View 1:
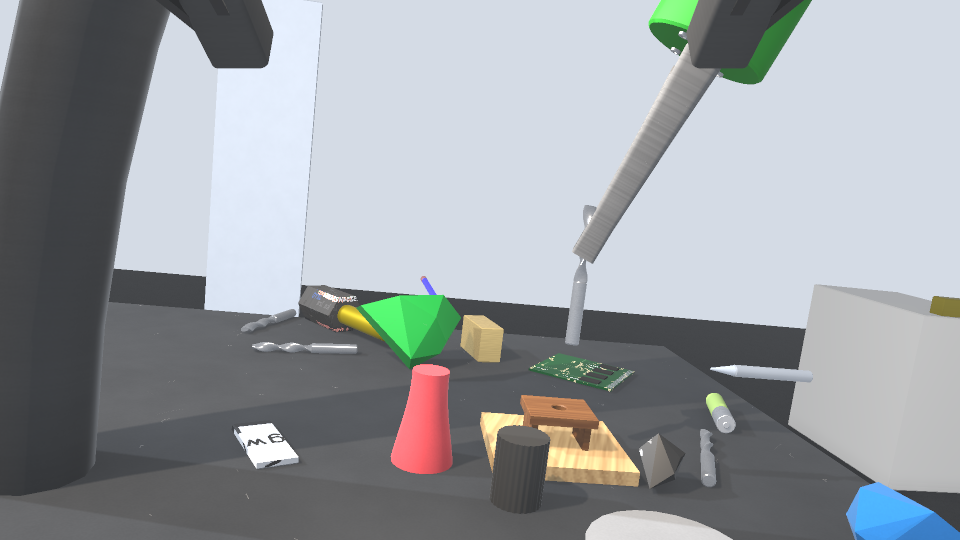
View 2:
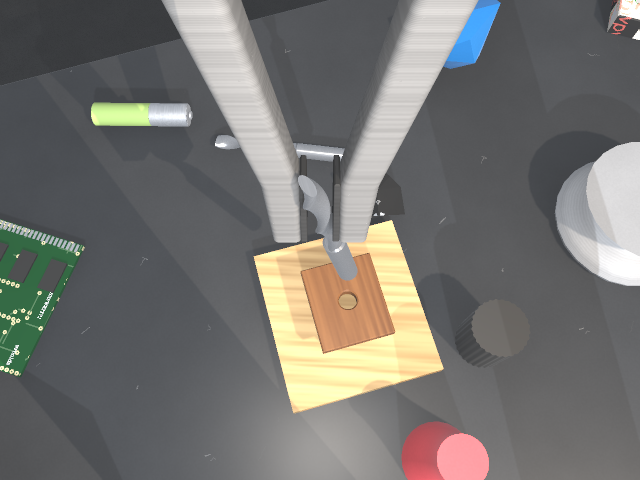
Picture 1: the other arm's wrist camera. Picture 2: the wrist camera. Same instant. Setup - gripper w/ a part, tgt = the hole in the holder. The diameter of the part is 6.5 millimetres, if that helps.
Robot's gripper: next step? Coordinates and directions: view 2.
Tilt the part's rear end 10° right, pivoting on its lower end. Move the part 1.2 mm right and 1.7 mm down in the image. Then guide it straight in.
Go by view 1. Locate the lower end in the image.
(571, 344)
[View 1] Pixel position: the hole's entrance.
(559, 407)
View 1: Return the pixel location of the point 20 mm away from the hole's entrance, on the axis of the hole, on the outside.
(565, 367)
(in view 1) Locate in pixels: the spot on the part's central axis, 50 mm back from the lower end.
(585, 241)
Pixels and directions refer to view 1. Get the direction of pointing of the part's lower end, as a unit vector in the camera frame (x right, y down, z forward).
[-0.14, 0.99, -0.03]
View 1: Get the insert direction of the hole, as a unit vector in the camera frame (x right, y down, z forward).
[-0.11, 0.98, 0.14]
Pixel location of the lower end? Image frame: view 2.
(348, 271)
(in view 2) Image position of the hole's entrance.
(347, 299)
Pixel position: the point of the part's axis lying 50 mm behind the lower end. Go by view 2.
(320, 214)
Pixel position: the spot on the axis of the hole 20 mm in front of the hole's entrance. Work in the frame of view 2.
(350, 285)
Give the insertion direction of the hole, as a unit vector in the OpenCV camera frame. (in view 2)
[0.00, 0.35, 0.94]
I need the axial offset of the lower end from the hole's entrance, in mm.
31.1 mm
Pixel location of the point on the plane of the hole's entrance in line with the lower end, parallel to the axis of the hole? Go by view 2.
(344, 295)
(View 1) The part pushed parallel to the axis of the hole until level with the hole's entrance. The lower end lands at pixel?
(563, 407)
